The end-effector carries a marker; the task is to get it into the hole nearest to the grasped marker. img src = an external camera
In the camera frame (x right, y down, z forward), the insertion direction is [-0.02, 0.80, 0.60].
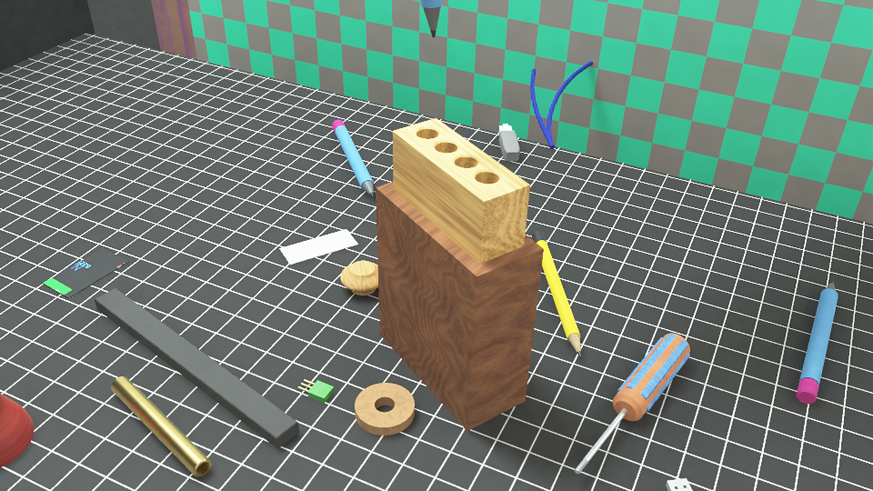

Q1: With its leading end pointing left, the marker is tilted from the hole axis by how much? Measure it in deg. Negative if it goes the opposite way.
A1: -4.2
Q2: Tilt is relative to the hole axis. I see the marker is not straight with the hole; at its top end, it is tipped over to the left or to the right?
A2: It is tipped to the left.
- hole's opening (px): [427, 132]
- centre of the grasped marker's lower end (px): [433, 37]
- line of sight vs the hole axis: 61.7°
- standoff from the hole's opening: 58.0 mm
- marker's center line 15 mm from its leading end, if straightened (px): [434, 10]
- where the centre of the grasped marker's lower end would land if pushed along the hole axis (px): [431, 133]
